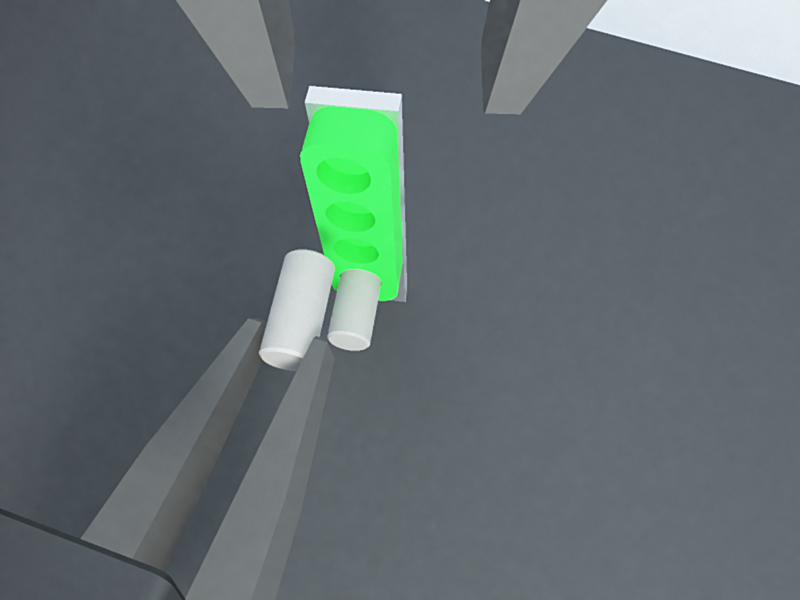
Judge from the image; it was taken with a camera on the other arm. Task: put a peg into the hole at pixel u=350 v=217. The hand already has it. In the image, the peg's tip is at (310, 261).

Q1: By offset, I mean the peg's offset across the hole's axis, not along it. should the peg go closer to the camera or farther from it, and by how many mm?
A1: closer to the camera, 3.6 mm

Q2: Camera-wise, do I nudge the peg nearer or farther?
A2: nearer

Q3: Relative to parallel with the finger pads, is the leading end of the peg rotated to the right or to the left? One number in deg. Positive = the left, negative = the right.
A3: +11

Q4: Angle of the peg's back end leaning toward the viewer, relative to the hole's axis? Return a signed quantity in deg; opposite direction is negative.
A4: 0

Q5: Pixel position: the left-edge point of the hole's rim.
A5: (325, 211)

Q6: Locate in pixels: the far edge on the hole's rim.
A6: (346, 230)

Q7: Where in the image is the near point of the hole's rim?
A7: (354, 203)

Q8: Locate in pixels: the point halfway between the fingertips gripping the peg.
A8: (293, 334)

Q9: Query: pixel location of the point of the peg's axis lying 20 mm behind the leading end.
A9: (300, 302)

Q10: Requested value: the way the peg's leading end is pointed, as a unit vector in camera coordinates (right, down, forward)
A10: [0.14, -0.88, 0.46]

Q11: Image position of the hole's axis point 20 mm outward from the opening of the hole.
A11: (342, 255)

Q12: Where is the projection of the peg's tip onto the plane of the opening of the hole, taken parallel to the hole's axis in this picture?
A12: (322, 214)

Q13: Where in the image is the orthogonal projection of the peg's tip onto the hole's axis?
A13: (339, 264)

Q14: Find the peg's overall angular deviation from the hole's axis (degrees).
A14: 0
